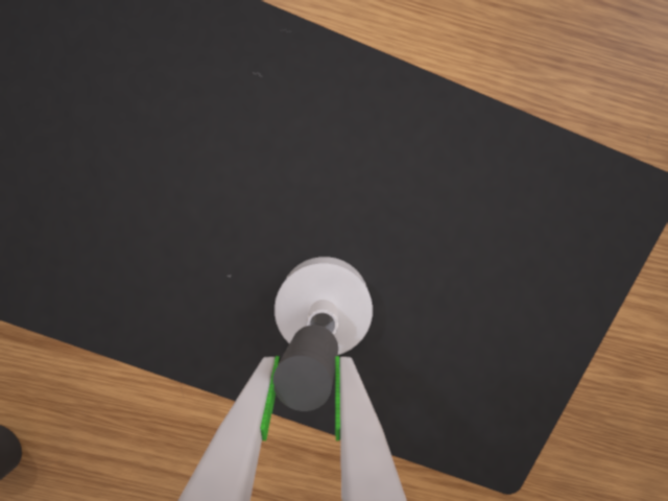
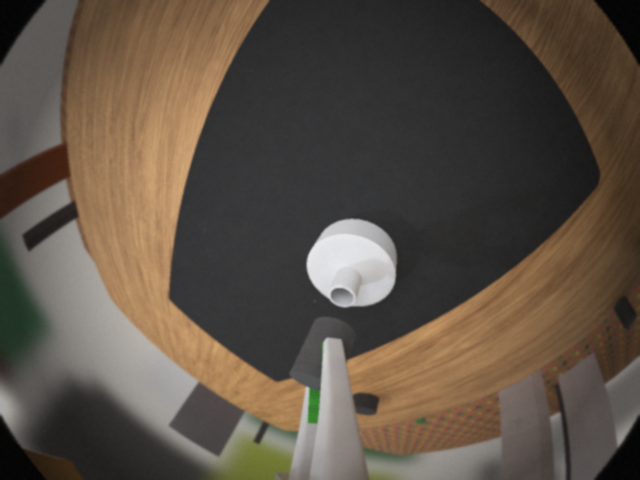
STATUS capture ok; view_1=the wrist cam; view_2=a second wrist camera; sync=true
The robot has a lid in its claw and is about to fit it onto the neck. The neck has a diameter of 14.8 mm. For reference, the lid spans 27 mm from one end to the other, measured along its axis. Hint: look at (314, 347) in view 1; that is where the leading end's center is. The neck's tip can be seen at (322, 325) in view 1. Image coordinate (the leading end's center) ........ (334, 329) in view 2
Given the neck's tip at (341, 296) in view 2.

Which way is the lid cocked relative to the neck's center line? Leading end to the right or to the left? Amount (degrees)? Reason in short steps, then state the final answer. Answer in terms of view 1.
Leading end at (314, 347)
20 mm back along its center line: (305, 372)
If it were straight, that would be at (311, 373)
The difference has a component of 5.7 px to the left
At about 2.87 px/mm, that's 5.7 / 2.87 = 2.0 mm
Its tail end leans asin(2.0 / 20) = 6° that way, so its leading end points to the right
So: 6° right
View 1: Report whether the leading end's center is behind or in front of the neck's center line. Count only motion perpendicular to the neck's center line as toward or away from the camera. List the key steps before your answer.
View 1: leading end at (314, 347), neck at (322, 325)
View 2: leading end at (334, 329), neck at (341, 296)
Let g be the gap along the axis, d the offset away from view 1's camera, and s the offset to the right in view 1
s ≈ -2.2 mm
In view 1 it looks 9.1 mm out along the axis: 0.38 g + 0.92 d + 0.02 s = 9.1
In view 2 it looks 15.2 mm out along the axis: 0.72 g + 0.13 d - 0.68 s = 15.2
Solving: g = 18.6 mm, d = 2.2 mm
So: behind
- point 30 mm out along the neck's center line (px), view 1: (319, 356)
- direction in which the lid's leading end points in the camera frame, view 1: [0.10, -0.15, 0.98]
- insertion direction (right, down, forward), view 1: [0.00, -0.16, 0.99]
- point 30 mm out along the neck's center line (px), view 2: (323, 345)
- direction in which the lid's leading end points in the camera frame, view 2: [0.34, -0.57, 0.75]
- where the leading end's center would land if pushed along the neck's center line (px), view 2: (344, 301)
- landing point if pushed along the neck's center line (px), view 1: (317, 329)
